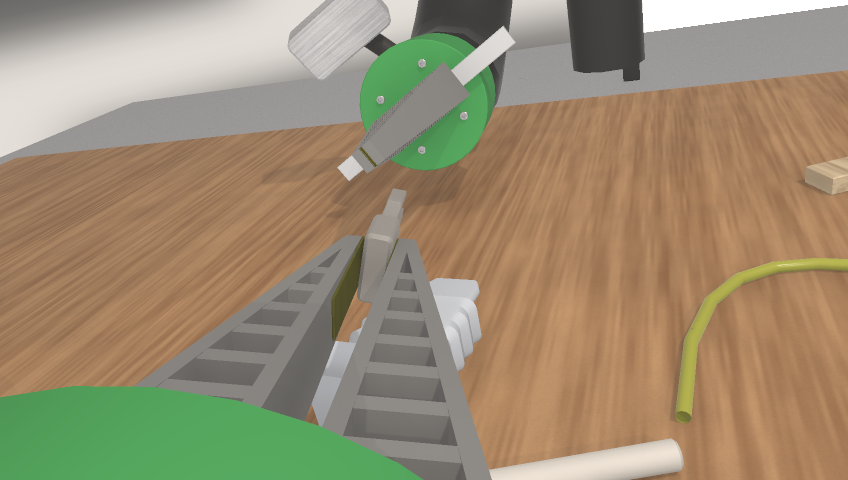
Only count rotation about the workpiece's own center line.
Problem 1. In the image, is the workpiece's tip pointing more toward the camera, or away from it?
away
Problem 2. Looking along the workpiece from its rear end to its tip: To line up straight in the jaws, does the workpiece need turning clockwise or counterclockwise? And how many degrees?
counterclockwise, 8°
